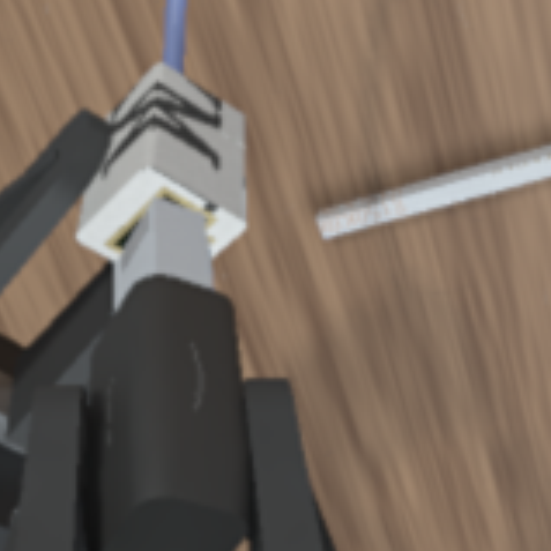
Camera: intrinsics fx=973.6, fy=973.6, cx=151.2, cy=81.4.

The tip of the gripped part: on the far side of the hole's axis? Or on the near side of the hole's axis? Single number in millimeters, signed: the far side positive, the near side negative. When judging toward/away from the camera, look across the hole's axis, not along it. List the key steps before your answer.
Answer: Tip at (159, 238), hole at (160, 231)
Gap along the axis ≈ 12.7 mm
Pushed straight in, it lands at (165, 168)
Its miss has a component of 63.3 px to the near side
Scale that way ≈ 5.47 px/mm
Offset = 63.3 / 5.47 = 11.6 mm
Answer: -11.6

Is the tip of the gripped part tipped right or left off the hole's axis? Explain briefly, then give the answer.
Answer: Tip at (159, 238)
30 mm back along its center line: (164, 450)
If it were straight, that would be at (139, 463)
The difference has a component of 23.8 px right
At about 10.55 px/mm, that's 23.8 / 10.55 = 2.3 mm
Its tail end leans asin(2.3 / 30) = 4° that way, so its tip points left
Answer: Left

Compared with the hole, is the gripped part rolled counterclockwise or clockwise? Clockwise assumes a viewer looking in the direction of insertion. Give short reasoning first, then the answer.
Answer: Across its tip, its midline runs from (125, 226) to (192, 249)
Matched to the hole, that would run from (129, 221) to (188, 254)
So it's rolled about 12° counterclockwise
Answer: Counterclockwise

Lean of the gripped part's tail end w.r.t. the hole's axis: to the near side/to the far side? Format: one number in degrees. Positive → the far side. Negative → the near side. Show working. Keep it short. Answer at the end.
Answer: Tip at (159, 238)
30 mm back along its center line: (164, 450)
If it were straight, that would be at (139, 463)
The difference has a component of 13.5 px to the near side
At about 6.1 px/mm, that's 13.5 / 6.1 = 2.2 mm
Its tail end leans asin(2.2 / 30) = 4° that way, so its tip points to the far side
Answer: -4
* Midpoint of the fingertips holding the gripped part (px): (162, 397)
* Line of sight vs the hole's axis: 45 deg
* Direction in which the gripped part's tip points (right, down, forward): [-0.01, -0.53, 0.85]
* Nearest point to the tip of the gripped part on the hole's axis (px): (153, 302)
